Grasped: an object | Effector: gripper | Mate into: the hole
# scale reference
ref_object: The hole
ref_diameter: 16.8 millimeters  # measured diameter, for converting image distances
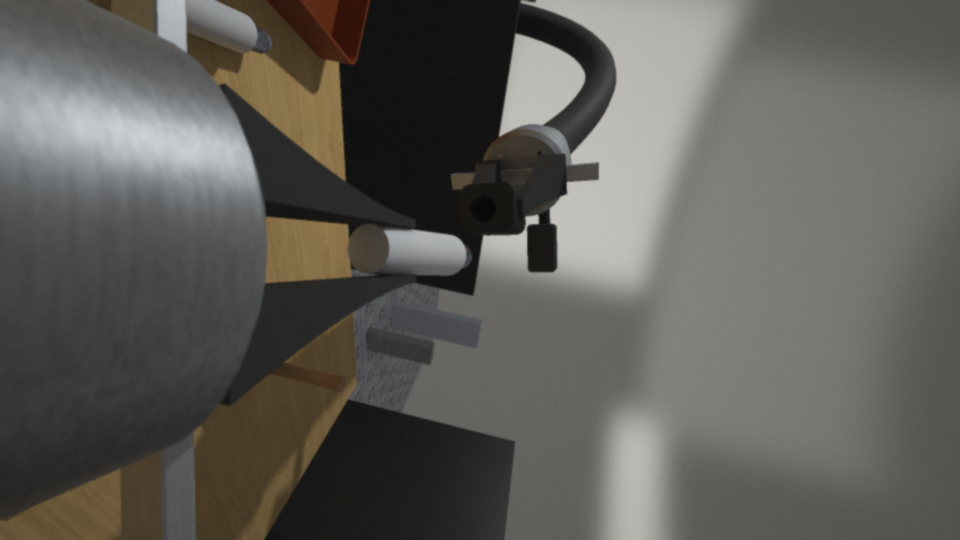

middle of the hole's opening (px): [483, 208]
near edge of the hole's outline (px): [495, 210]
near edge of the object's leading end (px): [471, 258]
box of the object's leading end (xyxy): [450, 244, 471, 267]
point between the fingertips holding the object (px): [406, 251]
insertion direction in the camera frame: [0.31, -0.01, 0.95]
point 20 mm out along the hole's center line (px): [471, 204]
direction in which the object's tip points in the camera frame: [0.33, 0.02, 0.94]
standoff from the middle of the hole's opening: 1.4 mm
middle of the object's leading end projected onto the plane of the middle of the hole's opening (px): [461, 256]
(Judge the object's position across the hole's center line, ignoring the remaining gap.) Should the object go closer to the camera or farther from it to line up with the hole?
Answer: Closer
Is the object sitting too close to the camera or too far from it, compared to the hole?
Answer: Too far
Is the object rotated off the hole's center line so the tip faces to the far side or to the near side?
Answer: near side
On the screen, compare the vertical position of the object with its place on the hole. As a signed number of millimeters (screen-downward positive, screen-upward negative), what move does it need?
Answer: -31.5 mm
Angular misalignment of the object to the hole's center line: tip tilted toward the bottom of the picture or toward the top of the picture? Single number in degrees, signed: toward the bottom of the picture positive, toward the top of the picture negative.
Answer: +2
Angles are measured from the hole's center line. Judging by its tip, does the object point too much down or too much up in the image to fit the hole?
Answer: down
